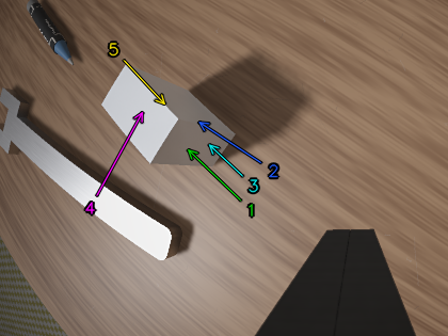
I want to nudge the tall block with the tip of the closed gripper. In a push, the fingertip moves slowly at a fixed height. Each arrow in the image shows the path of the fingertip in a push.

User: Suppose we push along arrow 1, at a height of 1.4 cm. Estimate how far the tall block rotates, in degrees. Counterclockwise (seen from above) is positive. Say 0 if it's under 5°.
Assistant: -21
